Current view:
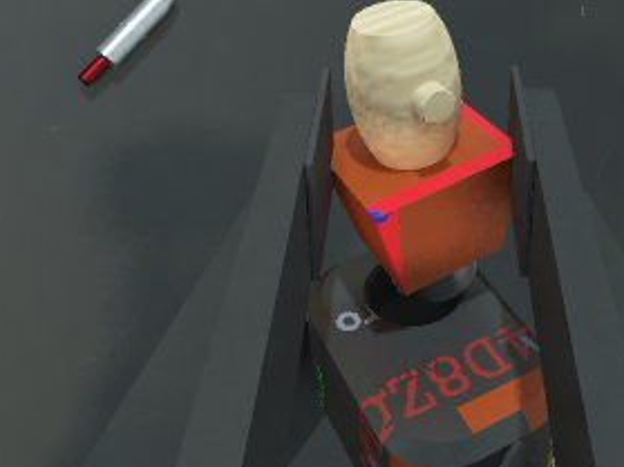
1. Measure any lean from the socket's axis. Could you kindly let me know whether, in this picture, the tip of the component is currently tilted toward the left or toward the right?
The tip is tilted toward the right.
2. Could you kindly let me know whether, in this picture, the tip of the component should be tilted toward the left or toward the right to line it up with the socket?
The tip should be tilted toward the left.
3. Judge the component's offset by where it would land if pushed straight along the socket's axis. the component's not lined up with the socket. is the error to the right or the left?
to the right
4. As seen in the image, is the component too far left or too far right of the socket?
Too far right
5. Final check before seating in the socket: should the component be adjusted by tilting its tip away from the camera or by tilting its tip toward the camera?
It should be adjusted by tilting its tip 2° away from the camera.
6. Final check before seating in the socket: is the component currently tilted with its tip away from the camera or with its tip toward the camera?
It is tilted with its tip 2° toward the camera.
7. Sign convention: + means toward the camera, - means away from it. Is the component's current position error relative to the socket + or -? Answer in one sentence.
The error is -.
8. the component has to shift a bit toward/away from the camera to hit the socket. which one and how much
toward, 0.7 mm
